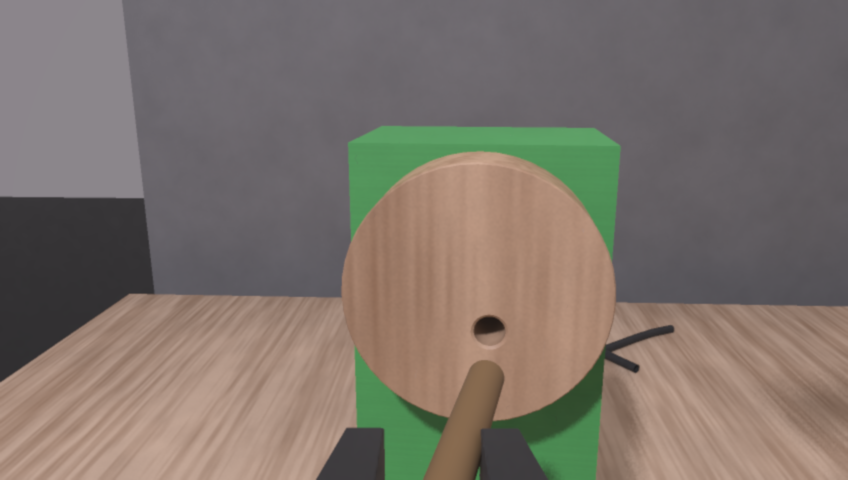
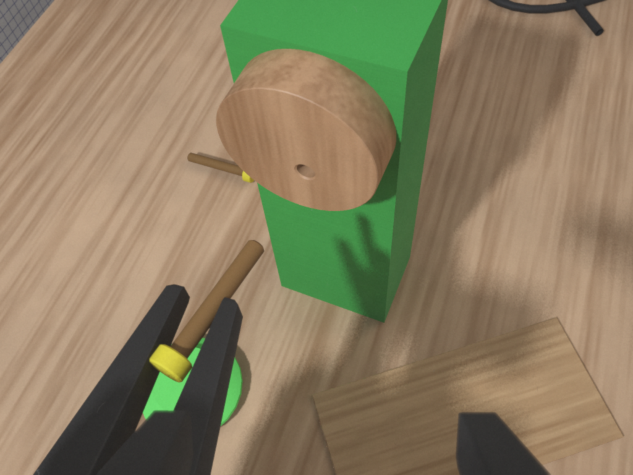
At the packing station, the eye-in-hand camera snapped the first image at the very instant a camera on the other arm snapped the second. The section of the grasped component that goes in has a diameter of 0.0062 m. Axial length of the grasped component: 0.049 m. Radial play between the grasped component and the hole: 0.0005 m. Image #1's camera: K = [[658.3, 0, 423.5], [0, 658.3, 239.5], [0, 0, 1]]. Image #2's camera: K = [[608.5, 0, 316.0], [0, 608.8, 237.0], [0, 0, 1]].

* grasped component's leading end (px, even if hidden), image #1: (486, 375)
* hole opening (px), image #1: (489, 332)
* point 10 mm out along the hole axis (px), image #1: (488, 350)
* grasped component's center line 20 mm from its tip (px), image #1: (465, 436)
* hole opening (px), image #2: (305, 172)
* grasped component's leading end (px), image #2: (257, 244)
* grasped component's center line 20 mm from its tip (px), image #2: (221, 293)
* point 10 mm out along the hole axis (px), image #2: (293, 193)
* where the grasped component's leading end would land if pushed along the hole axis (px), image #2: (303, 158)
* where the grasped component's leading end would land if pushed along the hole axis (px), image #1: (490, 299)
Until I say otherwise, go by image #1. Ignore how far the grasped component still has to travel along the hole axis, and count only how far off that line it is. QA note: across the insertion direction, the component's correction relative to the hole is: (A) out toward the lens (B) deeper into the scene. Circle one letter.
B
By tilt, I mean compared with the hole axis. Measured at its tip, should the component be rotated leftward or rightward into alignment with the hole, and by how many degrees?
Leftward, 7°
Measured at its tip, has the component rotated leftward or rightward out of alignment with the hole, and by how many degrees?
Rightward, 7°
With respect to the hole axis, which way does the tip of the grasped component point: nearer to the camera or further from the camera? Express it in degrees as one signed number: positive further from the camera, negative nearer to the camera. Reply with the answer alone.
0
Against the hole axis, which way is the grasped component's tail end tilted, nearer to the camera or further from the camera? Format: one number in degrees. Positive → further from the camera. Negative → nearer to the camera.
0
